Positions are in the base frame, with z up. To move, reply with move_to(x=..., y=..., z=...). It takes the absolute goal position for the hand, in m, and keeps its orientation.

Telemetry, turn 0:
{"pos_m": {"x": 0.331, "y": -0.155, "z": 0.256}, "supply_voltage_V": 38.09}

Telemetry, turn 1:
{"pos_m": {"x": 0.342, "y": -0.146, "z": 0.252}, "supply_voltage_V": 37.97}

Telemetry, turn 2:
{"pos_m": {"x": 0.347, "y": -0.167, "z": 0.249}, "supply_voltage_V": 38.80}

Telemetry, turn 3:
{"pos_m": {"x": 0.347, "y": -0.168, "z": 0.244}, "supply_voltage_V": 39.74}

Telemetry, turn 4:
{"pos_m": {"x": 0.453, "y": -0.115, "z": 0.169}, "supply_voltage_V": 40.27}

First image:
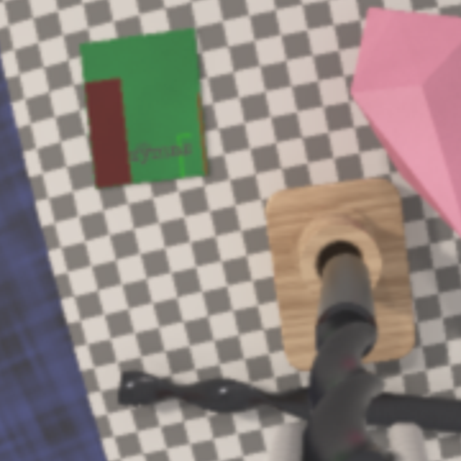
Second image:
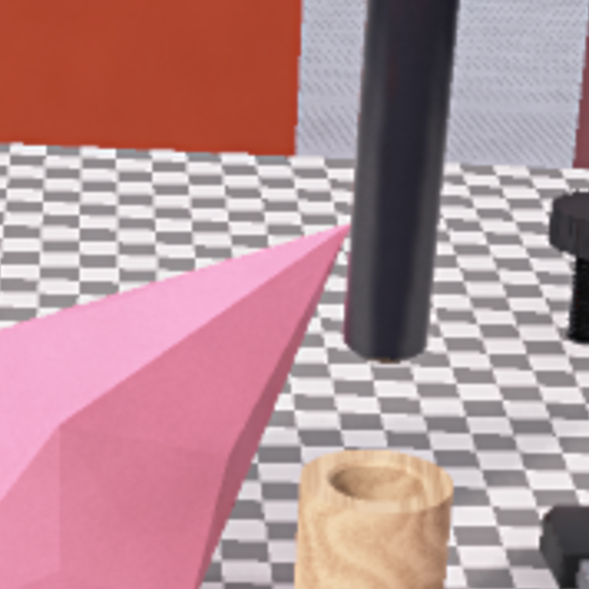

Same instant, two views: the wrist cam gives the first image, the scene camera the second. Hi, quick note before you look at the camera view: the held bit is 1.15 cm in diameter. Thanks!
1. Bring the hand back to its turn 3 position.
move_to(x=0.347, y=-0.168, z=0.244)

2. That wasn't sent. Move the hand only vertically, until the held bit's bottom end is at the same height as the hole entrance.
move_to(x=0.453, y=-0.115, z=0.150)

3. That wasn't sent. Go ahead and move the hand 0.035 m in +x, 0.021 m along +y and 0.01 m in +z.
move_to(x=0.488, y=-0.094, z=0.179)
